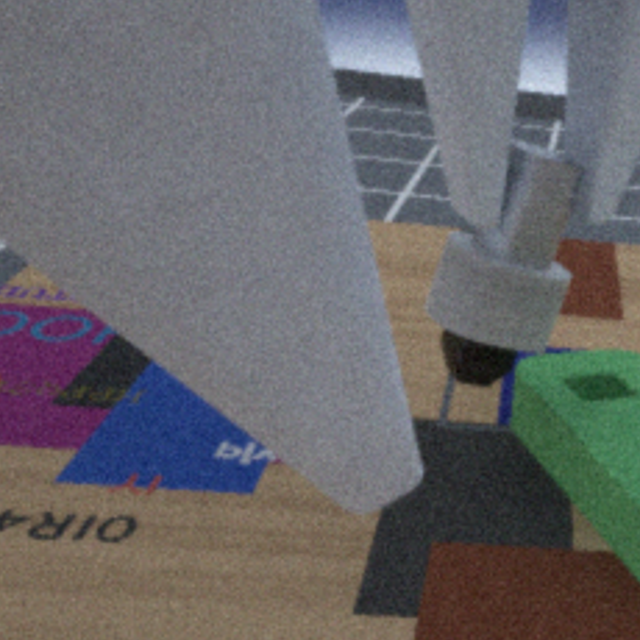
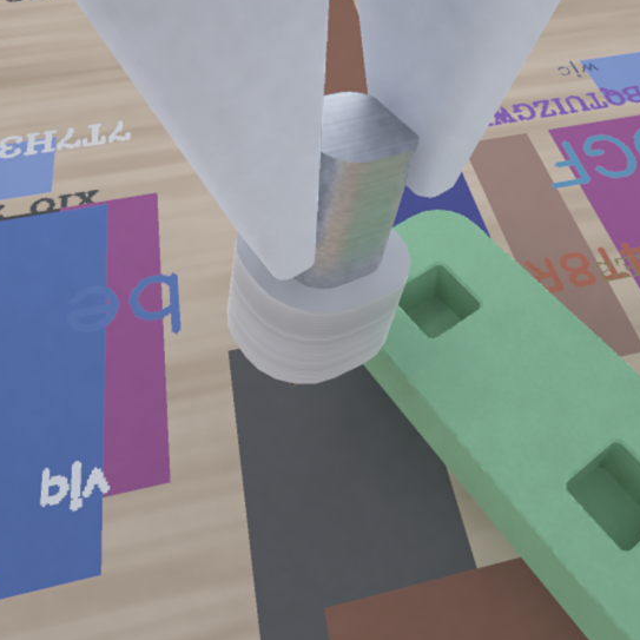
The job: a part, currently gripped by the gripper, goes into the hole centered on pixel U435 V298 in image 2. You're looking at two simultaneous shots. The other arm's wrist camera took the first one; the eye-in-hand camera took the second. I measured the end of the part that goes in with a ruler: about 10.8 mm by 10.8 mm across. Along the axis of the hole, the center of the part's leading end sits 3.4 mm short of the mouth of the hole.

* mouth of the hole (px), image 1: [599, 385]
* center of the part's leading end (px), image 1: [467, 378]
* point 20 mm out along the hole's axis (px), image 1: [610, 289]
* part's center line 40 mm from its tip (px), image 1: [539, 173]
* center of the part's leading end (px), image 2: [298, 364]
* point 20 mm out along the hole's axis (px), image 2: [445, 222]
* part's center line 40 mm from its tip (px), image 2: [348, 152]
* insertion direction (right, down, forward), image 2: [-0.01, 0.64, 0.77]
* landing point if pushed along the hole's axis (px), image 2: [300, 375]
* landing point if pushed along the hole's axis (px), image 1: [466, 395]
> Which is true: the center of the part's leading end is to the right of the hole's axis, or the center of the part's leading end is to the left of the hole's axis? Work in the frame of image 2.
left
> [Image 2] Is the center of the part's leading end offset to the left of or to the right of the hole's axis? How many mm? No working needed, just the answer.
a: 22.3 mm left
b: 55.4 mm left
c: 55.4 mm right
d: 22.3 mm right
a
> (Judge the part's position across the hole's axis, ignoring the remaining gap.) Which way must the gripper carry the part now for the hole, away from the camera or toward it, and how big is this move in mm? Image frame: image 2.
Away from the camera, 14.3 mm.
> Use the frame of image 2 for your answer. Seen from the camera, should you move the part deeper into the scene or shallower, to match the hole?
Deeper
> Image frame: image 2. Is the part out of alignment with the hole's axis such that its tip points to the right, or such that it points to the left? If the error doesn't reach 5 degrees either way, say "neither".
left
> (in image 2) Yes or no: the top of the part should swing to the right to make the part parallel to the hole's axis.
no
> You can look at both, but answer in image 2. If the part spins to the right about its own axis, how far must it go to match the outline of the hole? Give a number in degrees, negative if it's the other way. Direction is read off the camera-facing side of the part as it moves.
0
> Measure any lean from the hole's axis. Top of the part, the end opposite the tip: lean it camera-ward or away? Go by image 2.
Camera-ward
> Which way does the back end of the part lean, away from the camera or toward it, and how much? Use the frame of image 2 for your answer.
Away from the camera, 10 degrees.
